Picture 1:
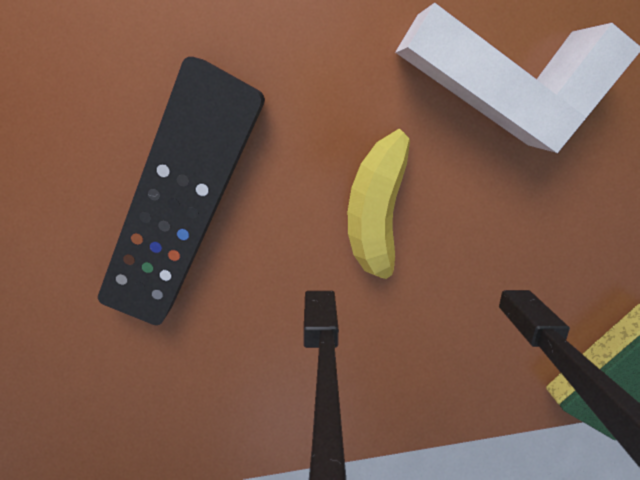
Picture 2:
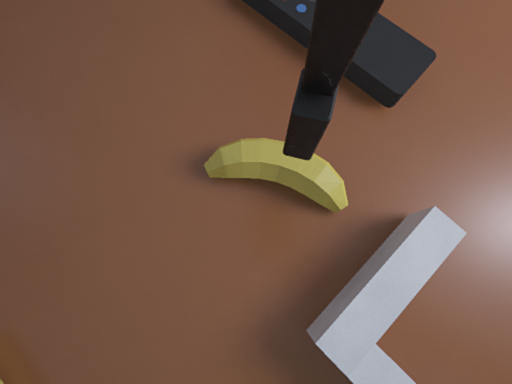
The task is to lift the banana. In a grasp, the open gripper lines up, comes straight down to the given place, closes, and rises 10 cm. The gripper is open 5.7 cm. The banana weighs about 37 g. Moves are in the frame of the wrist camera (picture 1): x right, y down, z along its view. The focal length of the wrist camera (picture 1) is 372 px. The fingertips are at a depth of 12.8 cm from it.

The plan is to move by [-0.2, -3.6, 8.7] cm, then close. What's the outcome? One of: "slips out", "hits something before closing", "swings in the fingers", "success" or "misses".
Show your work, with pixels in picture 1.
Open fingertips: [325, 212] and [424, 212]
Their height above the table: 2.9 cm
Way in: clear.
Between the pads: nothing. They close 0.5 cm short of it.
Answer: misses
